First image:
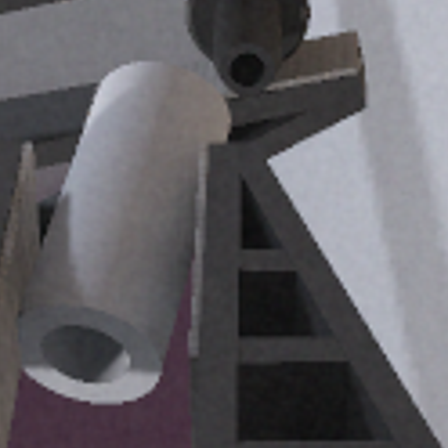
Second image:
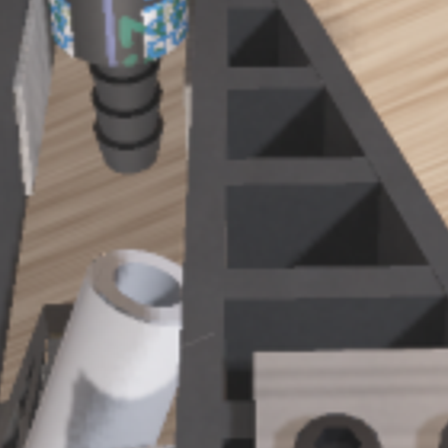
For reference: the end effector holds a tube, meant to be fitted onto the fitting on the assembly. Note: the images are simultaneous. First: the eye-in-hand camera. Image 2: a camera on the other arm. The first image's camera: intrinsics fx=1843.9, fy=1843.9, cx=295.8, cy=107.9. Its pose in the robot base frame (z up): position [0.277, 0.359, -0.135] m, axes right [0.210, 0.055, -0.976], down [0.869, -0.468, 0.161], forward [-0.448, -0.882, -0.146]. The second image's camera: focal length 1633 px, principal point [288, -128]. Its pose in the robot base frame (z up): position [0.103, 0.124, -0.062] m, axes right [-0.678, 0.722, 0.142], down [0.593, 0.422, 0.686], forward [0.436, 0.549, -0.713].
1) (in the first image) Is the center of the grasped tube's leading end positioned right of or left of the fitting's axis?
left
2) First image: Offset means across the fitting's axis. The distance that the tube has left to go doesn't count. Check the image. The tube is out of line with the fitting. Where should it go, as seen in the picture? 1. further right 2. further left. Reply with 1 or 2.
1
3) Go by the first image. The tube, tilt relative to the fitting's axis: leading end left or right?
right
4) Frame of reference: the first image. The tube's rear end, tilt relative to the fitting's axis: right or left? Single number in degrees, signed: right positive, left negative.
-9
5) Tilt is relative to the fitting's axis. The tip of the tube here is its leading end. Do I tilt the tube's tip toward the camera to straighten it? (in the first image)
No.
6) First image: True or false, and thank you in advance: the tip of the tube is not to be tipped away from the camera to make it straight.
False
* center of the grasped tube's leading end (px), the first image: [164, 109]
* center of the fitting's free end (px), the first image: [247, 69]
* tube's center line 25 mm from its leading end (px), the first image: [93, 330]
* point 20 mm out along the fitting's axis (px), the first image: [246, 153]
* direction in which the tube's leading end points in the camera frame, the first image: [0.17, -0.69, 0.71]
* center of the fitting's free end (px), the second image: [130, 154]
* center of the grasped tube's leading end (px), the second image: [148, 284]
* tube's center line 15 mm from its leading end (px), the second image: [101, 414]
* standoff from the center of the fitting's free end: 10.0 mm
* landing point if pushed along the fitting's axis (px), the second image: [143, 208]
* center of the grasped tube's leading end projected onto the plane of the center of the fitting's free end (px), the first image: [169, 70]
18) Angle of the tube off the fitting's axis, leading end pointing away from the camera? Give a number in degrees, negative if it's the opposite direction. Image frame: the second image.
14
